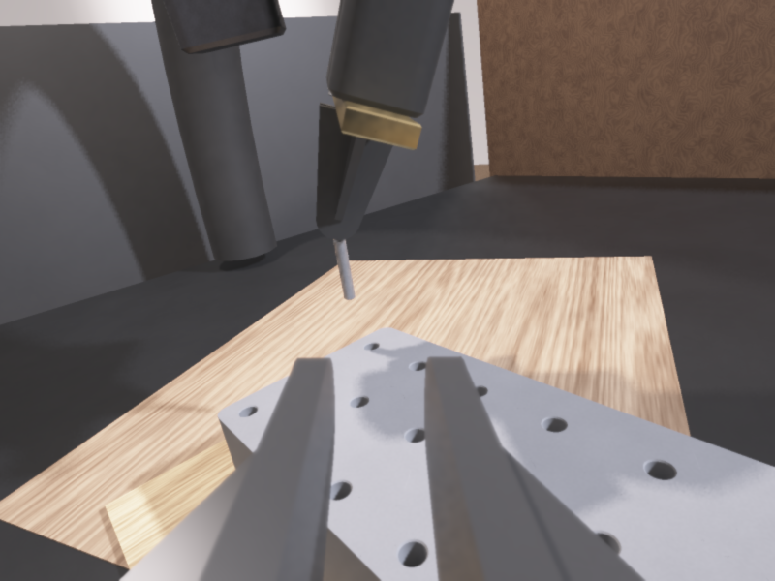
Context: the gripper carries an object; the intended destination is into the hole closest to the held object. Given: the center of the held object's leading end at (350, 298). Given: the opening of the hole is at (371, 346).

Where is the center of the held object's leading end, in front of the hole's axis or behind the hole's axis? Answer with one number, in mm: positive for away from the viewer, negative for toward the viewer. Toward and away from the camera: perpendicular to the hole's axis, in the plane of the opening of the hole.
-0.5
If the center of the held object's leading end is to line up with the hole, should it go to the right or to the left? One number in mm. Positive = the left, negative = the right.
-5.3
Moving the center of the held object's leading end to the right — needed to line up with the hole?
Yes
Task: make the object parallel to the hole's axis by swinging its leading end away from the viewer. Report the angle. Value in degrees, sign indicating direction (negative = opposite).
-6
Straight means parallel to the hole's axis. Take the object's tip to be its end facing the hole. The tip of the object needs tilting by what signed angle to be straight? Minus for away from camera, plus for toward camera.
+6°
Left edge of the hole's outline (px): (363, 347)
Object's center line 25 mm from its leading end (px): (339, 243)
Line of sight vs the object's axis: 63 degrees
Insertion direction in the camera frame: [0.15, 0.92, 0.35]
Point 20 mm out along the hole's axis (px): (363, 305)
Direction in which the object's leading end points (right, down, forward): [0.13, 0.89, 0.45]
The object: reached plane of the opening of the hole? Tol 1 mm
No
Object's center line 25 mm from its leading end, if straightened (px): (338, 242)
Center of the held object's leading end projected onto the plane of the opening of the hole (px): (359, 348)
